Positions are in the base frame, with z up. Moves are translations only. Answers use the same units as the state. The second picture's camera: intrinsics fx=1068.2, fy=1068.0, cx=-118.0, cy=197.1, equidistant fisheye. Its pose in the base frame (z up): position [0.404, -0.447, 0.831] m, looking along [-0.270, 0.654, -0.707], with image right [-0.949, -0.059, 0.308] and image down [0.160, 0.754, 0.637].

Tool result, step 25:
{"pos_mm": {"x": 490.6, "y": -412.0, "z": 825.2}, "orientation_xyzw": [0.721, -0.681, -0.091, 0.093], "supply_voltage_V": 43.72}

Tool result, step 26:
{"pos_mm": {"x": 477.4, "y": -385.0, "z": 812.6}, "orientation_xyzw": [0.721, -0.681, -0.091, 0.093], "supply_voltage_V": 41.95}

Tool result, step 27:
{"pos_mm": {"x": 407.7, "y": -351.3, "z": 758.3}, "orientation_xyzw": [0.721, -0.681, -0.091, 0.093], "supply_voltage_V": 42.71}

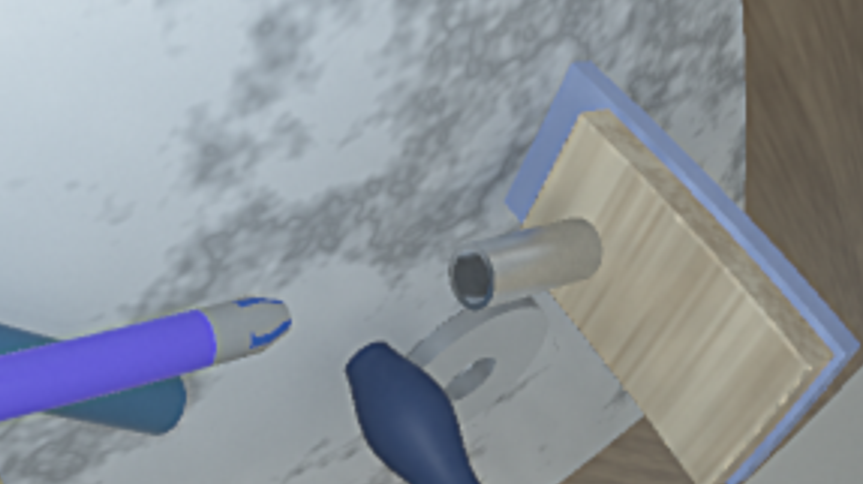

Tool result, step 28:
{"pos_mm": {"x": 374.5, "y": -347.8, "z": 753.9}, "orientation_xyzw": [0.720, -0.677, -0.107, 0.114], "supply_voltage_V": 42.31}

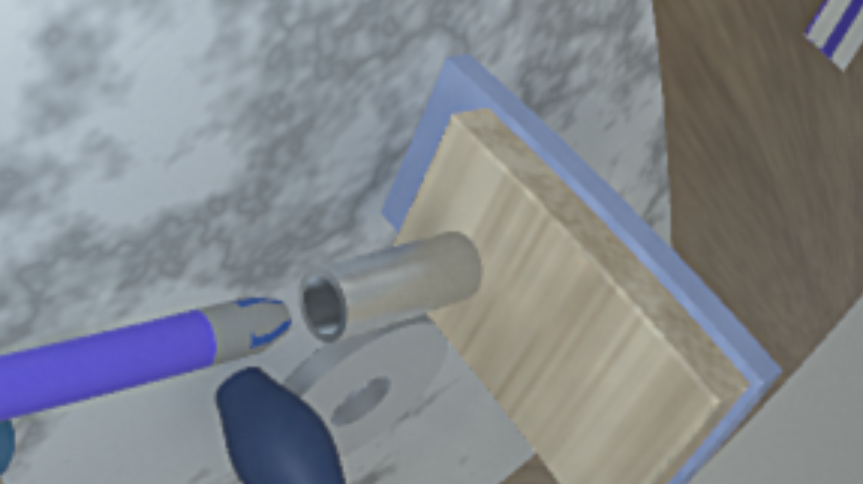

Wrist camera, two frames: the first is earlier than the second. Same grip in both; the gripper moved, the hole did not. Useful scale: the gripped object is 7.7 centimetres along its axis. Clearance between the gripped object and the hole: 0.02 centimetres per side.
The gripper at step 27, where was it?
{"x": 407.7, "y": -351.3, "z": 758.3}
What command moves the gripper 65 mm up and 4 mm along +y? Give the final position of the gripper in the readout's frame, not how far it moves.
{"x": 374.5, "y": -343.8, "z": 818.9}
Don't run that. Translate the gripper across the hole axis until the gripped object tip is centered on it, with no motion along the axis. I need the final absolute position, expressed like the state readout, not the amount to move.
{"x": 374.5, "y": -347.8, "z": 753.8}
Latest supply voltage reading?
42.31 V
